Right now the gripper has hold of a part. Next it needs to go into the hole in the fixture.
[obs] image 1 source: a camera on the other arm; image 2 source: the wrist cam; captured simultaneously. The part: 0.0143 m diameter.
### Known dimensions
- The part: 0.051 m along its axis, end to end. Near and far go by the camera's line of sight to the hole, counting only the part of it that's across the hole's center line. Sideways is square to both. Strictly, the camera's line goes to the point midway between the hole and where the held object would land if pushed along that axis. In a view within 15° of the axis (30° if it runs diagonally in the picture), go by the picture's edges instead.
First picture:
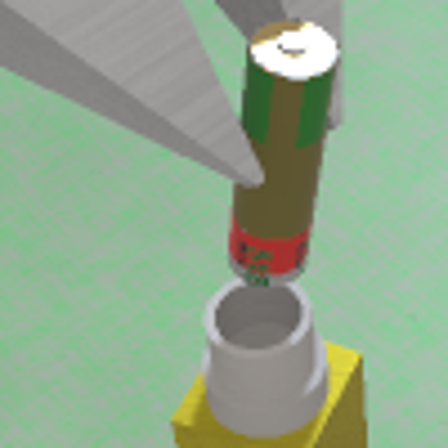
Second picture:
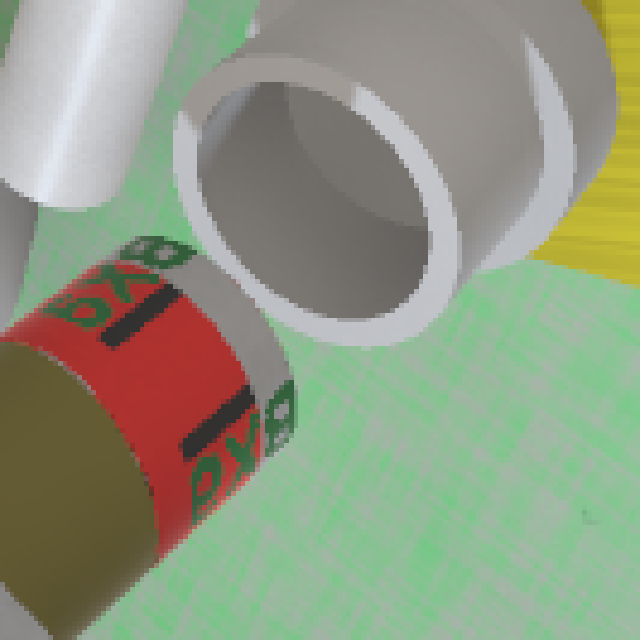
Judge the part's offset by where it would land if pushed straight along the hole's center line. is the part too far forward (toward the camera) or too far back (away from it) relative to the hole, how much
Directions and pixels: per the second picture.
too far back, 4 mm

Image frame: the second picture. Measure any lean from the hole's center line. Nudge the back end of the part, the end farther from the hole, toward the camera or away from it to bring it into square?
Toward the camera

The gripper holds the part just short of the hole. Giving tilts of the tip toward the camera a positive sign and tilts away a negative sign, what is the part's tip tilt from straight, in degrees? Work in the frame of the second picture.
+9°
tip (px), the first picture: (267, 258)
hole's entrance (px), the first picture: (258, 314)
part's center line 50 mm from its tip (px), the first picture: (293, 47)
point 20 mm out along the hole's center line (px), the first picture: (248, 242)
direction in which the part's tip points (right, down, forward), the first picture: [-0.17, 0.72, 0.67]
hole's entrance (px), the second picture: (307, 200)
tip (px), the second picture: (200, 343)
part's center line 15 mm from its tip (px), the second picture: (30, 483)
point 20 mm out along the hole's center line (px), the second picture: (143, 361)
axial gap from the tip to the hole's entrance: 12 mm
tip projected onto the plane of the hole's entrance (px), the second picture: (295, 247)
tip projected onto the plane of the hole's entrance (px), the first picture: (272, 301)

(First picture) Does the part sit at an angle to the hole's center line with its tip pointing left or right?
left

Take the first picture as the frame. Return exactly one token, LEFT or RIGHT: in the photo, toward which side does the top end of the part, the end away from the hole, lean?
RIGHT
